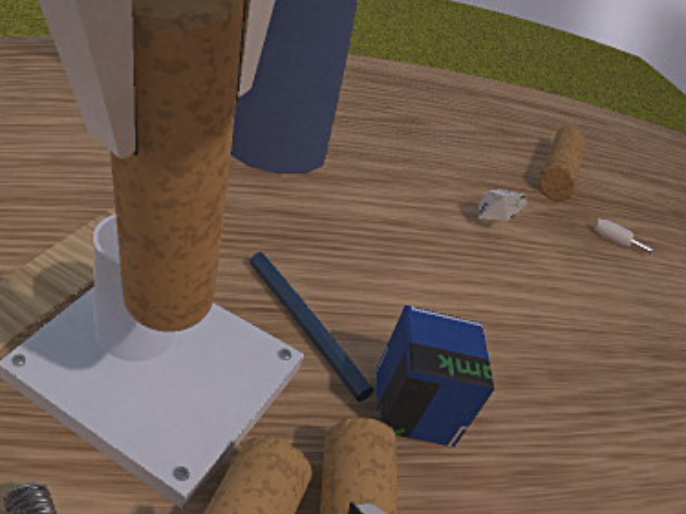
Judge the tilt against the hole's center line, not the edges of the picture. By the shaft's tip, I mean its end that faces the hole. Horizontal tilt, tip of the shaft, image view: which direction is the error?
Right
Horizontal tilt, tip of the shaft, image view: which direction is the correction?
Left
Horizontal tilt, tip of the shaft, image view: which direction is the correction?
Left
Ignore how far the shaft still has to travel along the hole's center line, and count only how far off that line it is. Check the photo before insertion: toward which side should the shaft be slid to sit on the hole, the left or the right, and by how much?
The left, 9.5 mm
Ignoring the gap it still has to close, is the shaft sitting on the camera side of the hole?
Yes
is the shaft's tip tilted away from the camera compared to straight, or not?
yes
